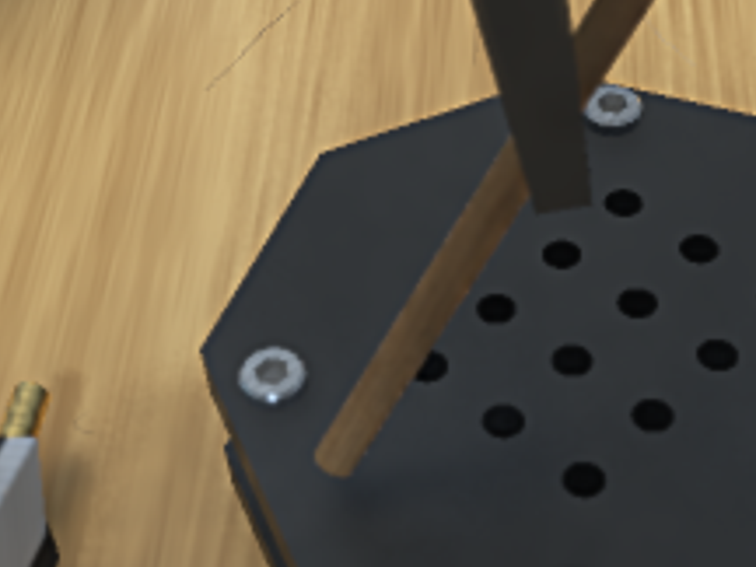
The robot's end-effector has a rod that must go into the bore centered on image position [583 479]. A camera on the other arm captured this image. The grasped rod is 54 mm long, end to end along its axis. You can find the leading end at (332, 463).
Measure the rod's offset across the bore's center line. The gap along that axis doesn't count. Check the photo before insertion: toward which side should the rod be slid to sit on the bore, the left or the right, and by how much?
The right, 24.0 mm
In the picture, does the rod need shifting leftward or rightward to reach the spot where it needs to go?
It needs shifting rightward.
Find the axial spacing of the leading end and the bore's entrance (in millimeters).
4.2
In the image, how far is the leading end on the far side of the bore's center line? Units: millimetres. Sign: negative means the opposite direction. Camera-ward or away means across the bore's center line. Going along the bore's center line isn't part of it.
0.0
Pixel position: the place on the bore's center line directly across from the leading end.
(585, 454)
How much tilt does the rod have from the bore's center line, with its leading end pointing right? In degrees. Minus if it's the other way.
-30
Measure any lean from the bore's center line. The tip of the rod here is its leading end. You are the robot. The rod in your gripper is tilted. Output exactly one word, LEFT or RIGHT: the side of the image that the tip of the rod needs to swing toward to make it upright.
RIGHT
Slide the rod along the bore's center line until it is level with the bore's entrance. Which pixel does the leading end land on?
(336, 487)
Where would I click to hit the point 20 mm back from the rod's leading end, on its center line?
(432, 304)
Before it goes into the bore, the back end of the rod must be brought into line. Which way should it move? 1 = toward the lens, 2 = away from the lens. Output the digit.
1
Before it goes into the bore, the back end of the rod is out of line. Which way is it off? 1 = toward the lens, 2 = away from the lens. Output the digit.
2
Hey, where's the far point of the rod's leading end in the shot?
(330, 449)
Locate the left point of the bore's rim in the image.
(561, 480)
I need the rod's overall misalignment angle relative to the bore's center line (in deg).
35
